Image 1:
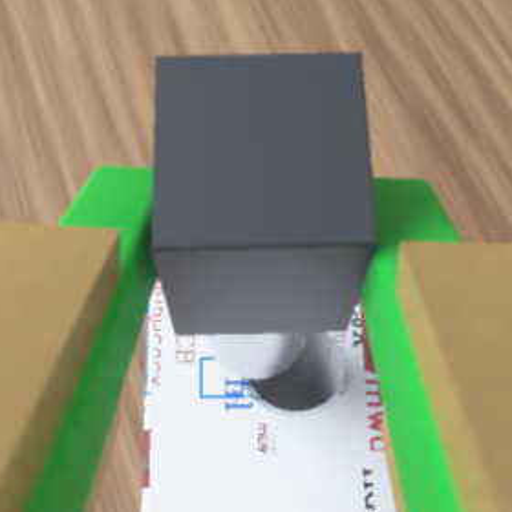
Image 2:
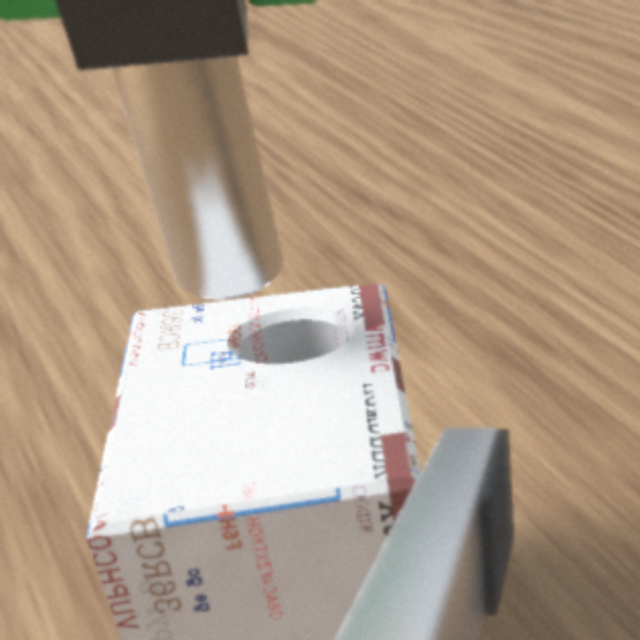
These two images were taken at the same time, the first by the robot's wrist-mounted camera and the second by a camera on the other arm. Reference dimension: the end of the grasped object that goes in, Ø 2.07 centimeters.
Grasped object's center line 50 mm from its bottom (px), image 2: (164, 20)
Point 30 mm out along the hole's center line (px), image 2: (262, 192)
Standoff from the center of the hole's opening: 14.0 mm
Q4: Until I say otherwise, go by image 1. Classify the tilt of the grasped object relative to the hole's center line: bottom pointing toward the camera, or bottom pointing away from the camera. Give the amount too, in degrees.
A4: Away, 9°
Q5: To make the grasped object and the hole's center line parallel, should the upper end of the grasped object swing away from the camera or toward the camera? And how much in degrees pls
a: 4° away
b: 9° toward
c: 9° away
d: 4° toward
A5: c
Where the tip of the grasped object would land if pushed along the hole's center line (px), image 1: (254, 357)
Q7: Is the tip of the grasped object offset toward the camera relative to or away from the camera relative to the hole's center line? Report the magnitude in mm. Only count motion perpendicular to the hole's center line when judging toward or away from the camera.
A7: Away, 0.4 mm
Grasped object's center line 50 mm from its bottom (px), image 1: (258, 250)
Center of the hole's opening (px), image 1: (296, 362)
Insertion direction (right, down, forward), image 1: [0.01, 0.62, 0.79]
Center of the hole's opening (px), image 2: (291, 334)
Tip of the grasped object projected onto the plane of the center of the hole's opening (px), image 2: (245, 337)
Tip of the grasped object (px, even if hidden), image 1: (256, 331)
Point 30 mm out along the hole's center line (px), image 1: (305, 304)
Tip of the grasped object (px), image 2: (231, 273)
